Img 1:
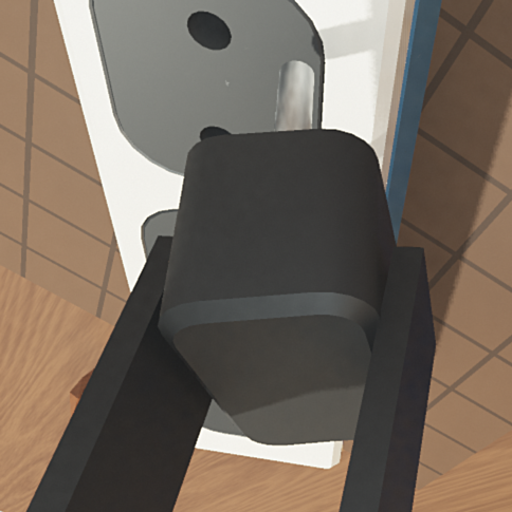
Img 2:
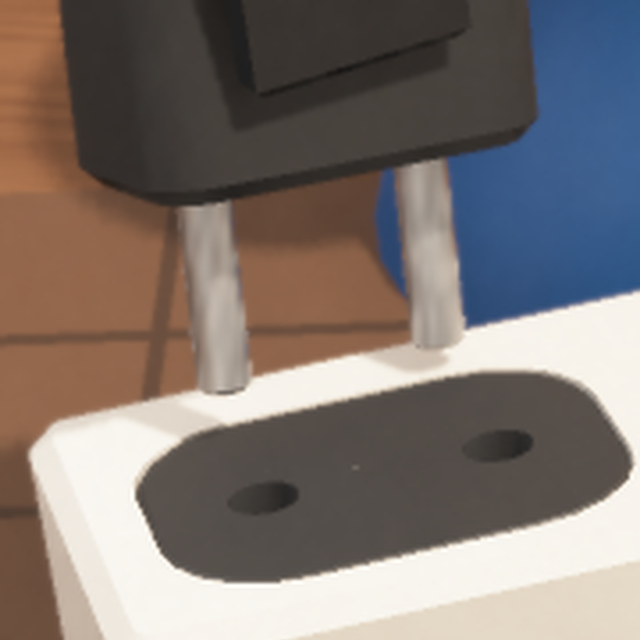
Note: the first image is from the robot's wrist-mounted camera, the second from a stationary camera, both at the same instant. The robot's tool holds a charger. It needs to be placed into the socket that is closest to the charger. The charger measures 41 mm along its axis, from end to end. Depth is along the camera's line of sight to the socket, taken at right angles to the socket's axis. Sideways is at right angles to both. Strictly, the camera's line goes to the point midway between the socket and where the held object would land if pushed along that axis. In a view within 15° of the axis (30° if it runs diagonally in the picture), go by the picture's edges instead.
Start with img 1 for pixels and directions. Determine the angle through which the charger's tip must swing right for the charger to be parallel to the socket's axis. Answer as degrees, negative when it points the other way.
+10.9
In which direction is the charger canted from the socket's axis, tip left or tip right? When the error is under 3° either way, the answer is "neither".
Left
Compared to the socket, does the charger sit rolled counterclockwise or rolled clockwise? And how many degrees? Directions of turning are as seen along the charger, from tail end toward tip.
Counterclockwise, 13.6°
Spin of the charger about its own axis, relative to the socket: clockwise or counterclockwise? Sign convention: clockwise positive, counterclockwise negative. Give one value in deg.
-13.6
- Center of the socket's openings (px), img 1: (214, 90)
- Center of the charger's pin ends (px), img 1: (313, 125)
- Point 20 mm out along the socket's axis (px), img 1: (166, 187)
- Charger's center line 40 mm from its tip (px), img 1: (299, 378)
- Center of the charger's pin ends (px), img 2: (332, 367)
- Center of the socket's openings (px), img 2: (381, 472)
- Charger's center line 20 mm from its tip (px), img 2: (306, 122)
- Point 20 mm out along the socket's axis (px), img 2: (346, 237)
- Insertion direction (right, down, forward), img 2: [0.15, 0.86, 0.49]
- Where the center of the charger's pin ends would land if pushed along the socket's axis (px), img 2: (338, 401)
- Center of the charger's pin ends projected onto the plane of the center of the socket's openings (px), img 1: (317, 112)
